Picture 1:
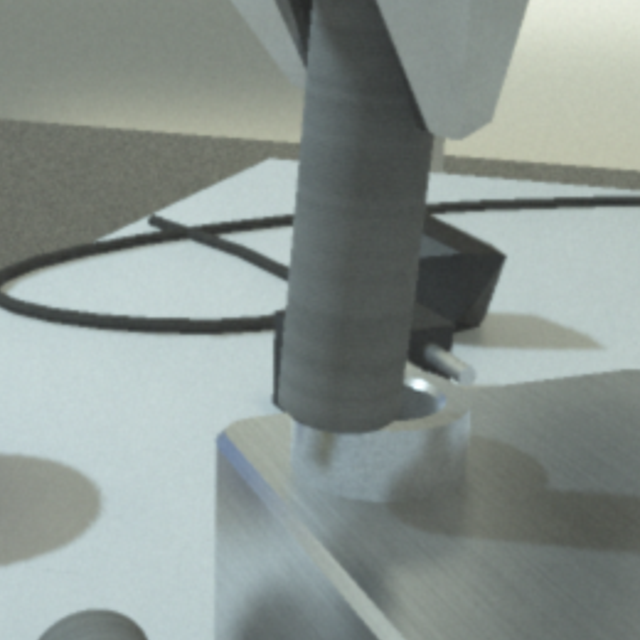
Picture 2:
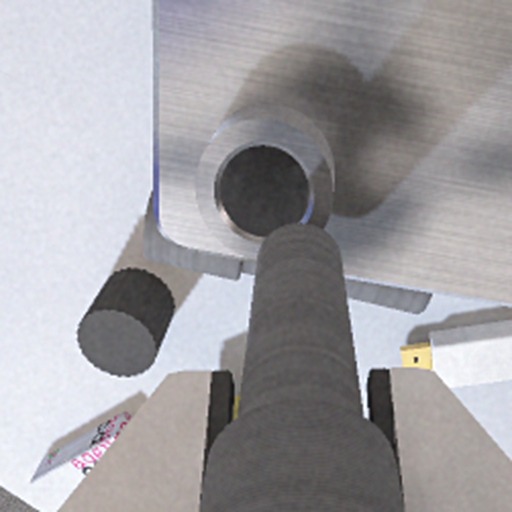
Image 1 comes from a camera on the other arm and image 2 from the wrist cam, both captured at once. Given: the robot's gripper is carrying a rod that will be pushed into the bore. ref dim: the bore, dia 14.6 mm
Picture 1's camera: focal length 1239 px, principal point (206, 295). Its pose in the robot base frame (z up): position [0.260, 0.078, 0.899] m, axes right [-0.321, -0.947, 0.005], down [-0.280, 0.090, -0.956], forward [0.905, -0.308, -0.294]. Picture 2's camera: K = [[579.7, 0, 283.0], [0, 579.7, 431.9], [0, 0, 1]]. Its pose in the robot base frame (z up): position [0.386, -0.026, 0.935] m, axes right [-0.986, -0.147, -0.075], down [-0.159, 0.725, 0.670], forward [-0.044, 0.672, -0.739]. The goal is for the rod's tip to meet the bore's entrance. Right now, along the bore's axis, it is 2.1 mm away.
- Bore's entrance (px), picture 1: (381, 396)
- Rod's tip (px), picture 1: (338, 411)
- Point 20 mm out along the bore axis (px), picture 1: (388, 242)
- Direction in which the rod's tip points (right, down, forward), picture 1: [-0.06, 0.94, 0.33]
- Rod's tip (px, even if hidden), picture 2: (299, 263)
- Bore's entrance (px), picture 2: (264, 195)
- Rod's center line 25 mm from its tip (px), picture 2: (299, 340)
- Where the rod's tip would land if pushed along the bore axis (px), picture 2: (299, 257)
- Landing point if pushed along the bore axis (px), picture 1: (337, 427)

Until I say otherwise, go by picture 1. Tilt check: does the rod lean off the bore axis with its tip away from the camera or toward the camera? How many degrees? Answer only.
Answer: 2° away

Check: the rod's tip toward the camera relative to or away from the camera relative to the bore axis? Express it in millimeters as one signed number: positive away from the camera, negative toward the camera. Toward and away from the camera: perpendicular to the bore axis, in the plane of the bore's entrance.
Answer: -10.8

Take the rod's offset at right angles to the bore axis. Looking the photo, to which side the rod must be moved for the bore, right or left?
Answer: Right

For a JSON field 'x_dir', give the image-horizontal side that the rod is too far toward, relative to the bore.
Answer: left

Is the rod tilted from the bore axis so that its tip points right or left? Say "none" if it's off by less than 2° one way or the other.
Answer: Left

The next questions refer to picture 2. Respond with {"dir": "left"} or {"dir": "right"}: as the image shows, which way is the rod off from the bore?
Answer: {"dir": "right"}
